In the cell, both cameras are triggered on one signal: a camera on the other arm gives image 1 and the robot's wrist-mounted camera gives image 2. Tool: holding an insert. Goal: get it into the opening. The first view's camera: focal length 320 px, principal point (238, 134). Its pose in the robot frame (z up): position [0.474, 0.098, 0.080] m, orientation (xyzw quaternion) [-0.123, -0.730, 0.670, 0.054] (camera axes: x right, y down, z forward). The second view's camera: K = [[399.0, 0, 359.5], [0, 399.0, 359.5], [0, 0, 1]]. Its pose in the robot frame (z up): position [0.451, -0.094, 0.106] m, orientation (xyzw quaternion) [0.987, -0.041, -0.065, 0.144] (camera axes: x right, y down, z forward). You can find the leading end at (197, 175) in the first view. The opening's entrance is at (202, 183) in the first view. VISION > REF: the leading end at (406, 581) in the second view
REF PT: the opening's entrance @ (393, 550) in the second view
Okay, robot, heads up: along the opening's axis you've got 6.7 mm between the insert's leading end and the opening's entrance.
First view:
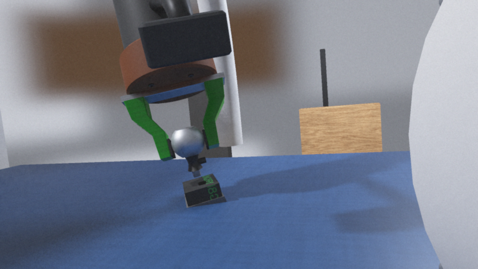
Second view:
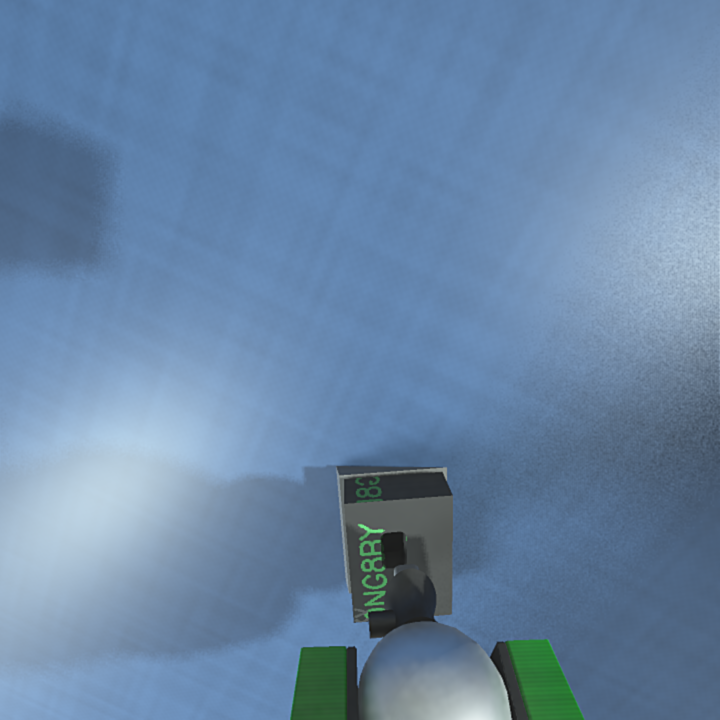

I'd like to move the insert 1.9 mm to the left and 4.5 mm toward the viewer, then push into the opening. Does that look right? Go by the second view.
Yes. It's already straight, so go ahead.
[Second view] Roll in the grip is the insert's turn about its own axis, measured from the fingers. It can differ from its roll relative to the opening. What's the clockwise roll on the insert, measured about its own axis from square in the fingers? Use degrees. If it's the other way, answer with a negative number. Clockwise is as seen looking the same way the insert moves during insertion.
-4.1
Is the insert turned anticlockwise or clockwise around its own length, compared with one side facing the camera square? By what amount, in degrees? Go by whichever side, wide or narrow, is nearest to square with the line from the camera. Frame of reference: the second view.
clockwise, 7.2°
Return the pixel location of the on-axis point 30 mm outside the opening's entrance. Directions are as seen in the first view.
(193, 150)
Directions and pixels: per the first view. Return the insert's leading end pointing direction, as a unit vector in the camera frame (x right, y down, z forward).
[0.24, 0.96, 0.13]
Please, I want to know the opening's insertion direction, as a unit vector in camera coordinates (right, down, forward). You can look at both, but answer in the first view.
[0.24, 0.96, 0.13]
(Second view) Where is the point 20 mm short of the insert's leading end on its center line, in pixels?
(420, 656)
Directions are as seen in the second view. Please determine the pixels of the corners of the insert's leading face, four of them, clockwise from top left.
(394, 565), (417, 563), (418, 596), (395, 598)
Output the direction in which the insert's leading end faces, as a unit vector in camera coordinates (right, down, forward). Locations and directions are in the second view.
[-0.04, -0.28, 0.96]
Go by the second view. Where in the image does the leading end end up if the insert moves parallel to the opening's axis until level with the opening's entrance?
(402, 562)
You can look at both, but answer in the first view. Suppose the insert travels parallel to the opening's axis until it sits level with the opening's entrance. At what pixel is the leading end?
(199, 182)
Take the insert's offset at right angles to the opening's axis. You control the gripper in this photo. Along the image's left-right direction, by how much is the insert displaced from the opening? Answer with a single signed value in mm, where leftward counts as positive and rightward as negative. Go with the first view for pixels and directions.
+2.5 mm
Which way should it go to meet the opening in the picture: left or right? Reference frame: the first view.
Right
